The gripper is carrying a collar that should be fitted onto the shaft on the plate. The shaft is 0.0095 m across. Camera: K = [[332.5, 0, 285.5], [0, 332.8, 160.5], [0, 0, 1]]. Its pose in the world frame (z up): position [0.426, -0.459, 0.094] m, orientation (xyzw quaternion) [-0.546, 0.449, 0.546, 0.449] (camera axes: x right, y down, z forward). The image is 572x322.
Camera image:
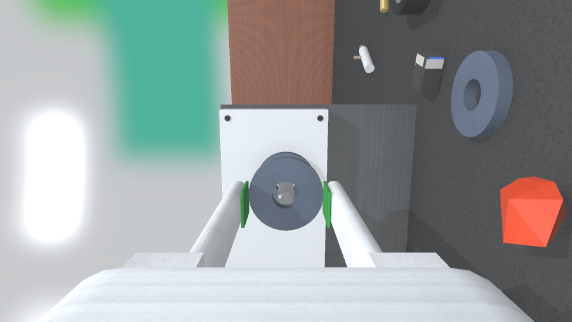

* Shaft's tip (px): [285, 201]
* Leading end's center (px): [286, 191]
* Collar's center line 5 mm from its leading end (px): [286, 194]
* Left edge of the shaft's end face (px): [279, 201]
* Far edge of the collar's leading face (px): [285, 226]
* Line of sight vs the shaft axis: 18°
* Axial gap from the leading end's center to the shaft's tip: 0 mm
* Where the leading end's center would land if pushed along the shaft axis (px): [286, 191]

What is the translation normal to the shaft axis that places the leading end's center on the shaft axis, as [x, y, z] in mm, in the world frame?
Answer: [-5.4, 0.0, 0.1]

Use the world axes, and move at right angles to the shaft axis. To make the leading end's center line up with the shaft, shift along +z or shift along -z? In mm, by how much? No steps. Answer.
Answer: 0 mm

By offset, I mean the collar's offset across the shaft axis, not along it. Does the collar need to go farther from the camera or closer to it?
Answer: Farther from the camera, by 5 mm.

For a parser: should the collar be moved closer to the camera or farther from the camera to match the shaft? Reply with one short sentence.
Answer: It should be moved farther from the camera.

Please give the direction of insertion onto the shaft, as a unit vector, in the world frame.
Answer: [0.00, 1.00, 0.00]
